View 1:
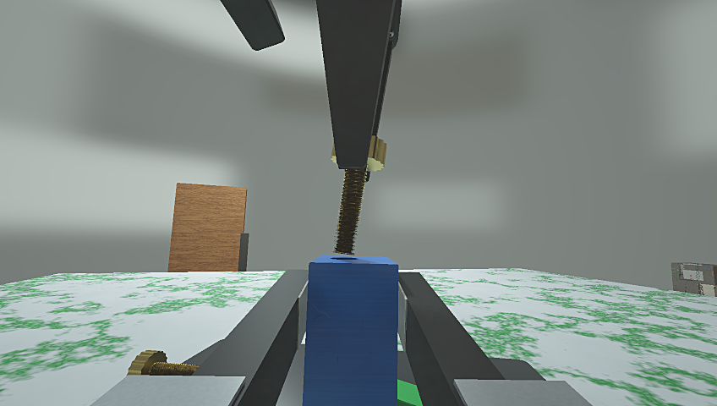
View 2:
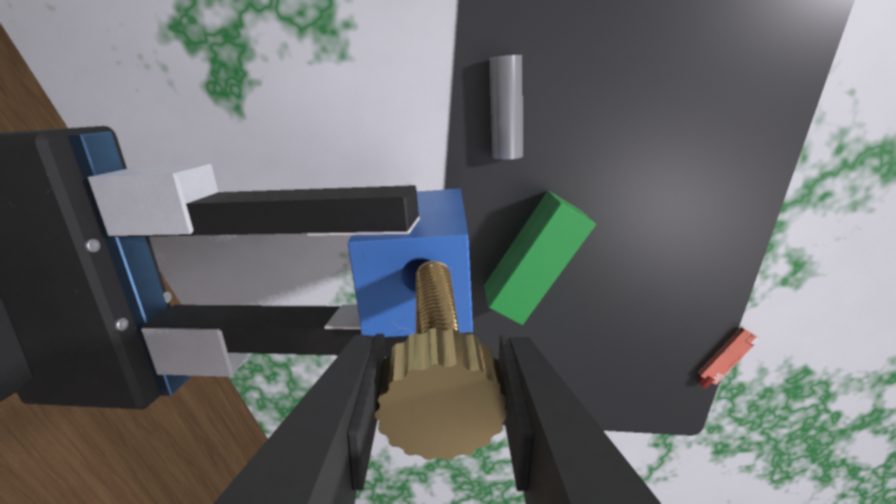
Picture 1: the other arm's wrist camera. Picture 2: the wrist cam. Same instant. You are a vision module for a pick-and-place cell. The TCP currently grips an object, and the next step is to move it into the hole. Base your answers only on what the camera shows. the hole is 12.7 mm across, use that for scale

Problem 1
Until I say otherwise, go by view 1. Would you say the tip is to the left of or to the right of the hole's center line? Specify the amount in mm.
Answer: left, 0.8 mm
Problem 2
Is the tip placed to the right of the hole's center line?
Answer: no
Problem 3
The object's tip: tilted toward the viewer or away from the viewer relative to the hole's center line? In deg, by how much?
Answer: toward, 2.6 degrees
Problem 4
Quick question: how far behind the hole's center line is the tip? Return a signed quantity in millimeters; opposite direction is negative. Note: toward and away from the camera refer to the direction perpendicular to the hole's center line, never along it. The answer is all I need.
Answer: 4.9
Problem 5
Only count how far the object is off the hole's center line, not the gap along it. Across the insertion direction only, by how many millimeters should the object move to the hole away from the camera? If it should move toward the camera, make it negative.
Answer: -4.9 mm
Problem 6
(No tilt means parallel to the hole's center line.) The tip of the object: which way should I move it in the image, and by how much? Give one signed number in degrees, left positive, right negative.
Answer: -7.1°
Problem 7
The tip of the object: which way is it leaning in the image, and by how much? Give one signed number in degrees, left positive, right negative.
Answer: 7.1°
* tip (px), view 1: (343, 253)
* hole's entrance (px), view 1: (344, 258)
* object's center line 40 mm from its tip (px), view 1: (355, 177)
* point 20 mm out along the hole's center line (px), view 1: (346, 217)
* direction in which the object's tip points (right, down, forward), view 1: [-0.15, 0.98, -0.16]
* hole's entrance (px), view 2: (419, 276)
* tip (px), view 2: (433, 275)
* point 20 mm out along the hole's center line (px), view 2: (415, 303)
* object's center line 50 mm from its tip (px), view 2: (440, 382)
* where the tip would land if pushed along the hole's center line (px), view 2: (433, 273)
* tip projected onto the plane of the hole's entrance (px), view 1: (343, 257)
